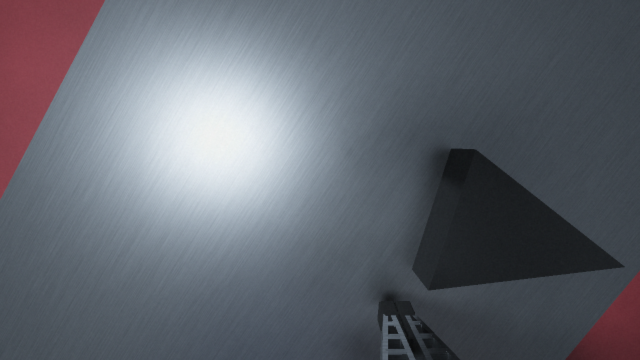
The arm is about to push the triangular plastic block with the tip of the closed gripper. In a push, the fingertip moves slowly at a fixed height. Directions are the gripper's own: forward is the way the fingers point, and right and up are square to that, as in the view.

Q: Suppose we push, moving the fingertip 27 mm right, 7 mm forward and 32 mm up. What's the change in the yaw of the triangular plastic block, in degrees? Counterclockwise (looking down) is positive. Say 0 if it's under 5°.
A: -19

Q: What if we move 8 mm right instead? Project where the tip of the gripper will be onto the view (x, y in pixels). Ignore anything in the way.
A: (408, 309)
